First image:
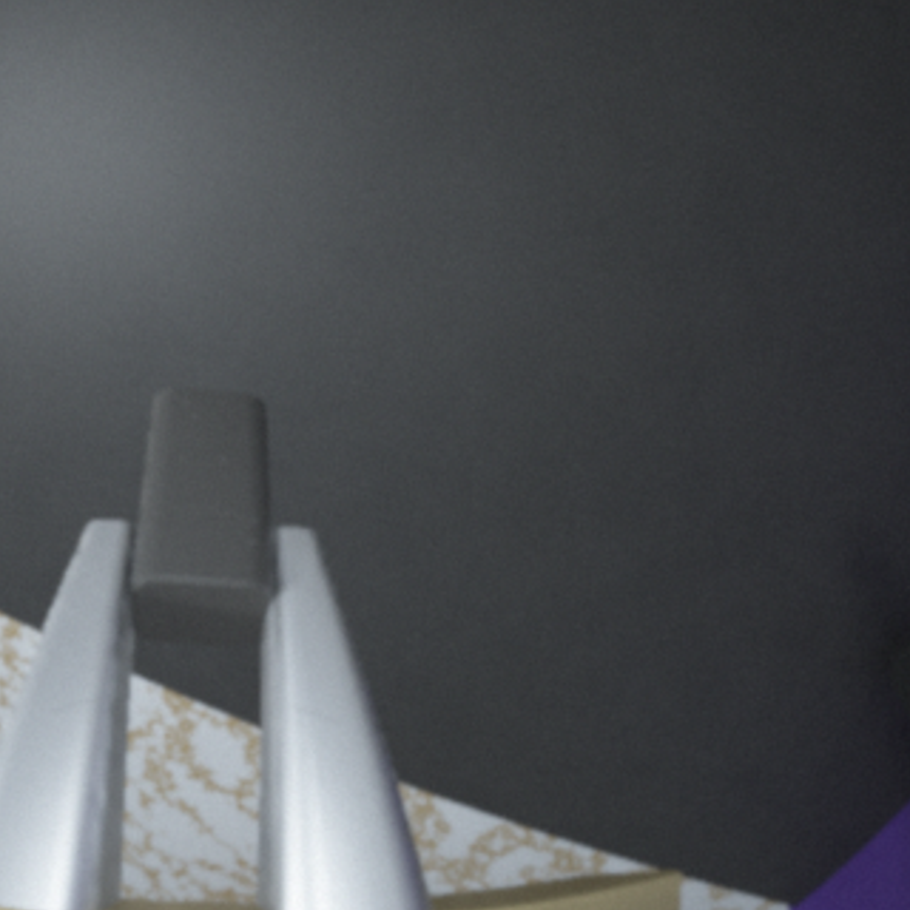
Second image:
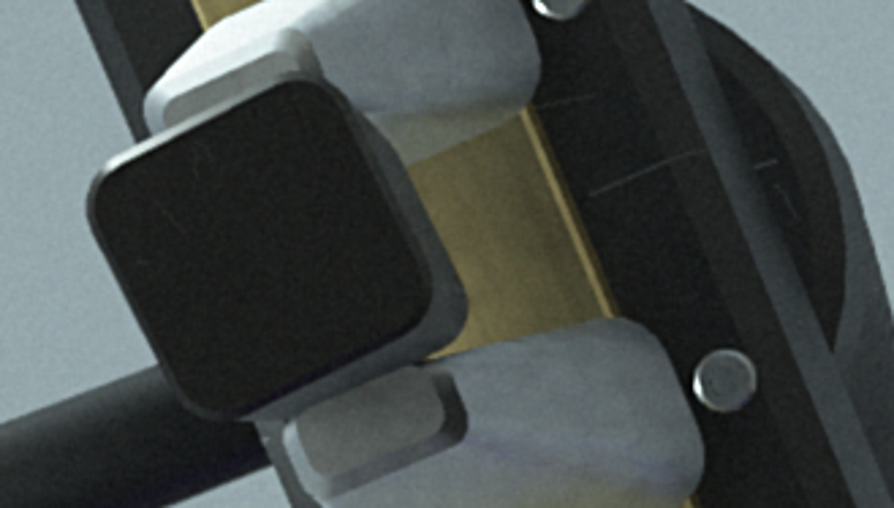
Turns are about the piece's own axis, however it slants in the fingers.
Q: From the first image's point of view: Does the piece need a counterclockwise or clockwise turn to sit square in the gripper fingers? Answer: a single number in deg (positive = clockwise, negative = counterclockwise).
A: -4
